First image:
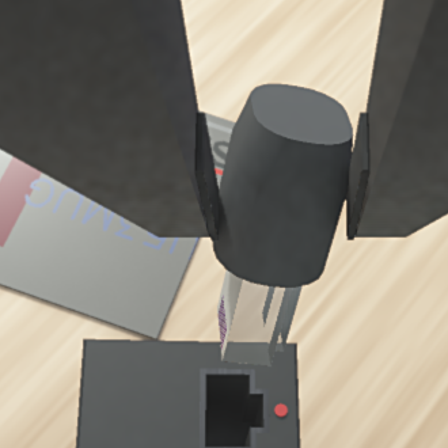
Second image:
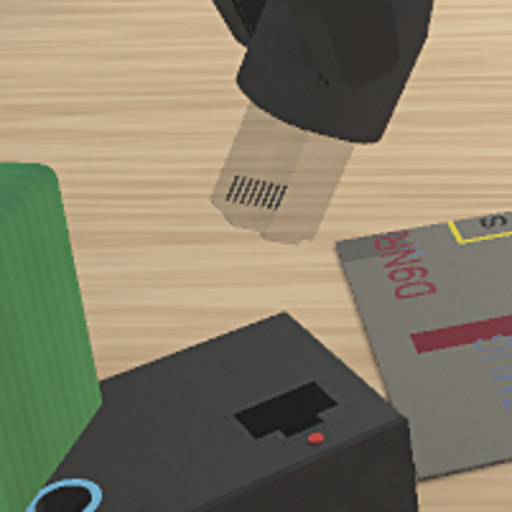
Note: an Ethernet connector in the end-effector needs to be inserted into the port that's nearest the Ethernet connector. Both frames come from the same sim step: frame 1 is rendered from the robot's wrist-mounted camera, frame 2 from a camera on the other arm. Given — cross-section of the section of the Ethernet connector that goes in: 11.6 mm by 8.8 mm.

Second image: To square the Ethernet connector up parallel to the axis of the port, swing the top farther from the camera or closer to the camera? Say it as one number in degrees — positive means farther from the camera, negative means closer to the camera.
-3
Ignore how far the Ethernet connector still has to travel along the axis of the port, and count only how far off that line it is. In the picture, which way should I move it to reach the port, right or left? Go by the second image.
left
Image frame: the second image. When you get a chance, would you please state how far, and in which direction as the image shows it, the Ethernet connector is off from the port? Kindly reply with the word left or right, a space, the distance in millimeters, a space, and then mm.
right 1.1 mm
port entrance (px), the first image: x=227, y=410
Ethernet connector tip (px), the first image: x=242, y=337
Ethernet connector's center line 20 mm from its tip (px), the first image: x=274, y=216
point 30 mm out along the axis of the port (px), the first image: x=243, y=340
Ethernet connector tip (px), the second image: x=261, y=221
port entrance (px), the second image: x=285, y=409
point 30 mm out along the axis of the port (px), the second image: x=250, y=210
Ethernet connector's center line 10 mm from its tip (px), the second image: x=292, y=149
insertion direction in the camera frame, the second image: [0.03, 0.85, 0.53]
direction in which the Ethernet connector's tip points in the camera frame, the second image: [-0.44, 0.84, 0.30]
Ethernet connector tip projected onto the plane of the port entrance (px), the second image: x=293, y=406
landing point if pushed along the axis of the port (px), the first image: x=228, y=403
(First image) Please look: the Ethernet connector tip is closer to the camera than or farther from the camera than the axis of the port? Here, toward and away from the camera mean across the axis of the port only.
farther
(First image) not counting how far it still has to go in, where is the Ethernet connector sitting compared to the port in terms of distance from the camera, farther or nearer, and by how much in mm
farther, 1.1 mm
